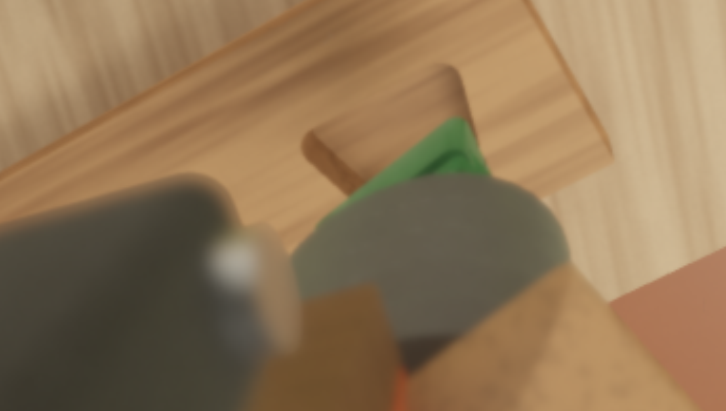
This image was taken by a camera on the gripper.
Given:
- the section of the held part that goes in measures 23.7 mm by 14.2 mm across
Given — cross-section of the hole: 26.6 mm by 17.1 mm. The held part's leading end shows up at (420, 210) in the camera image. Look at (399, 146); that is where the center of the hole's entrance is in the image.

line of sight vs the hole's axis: 22.9 deg
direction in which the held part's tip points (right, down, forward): [0.02, -0.23, 0.97]
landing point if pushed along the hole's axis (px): (434, 130)
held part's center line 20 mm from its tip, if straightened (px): (405, 293)
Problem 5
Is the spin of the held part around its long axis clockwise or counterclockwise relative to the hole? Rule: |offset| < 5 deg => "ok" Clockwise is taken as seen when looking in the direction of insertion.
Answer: counterclockwise
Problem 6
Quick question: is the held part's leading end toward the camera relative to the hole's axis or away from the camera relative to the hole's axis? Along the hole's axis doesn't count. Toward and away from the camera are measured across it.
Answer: toward
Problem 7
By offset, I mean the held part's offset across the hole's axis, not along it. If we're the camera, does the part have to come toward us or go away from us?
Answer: away from us
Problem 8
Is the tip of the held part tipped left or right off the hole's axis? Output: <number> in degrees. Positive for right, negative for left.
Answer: -1.3
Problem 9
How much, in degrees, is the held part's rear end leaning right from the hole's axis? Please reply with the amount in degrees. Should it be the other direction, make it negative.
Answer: 1.3
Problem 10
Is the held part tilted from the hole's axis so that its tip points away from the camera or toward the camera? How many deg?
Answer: away, 2.5 deg
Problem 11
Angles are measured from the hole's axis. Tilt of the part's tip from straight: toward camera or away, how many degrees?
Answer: Away, 2.5°
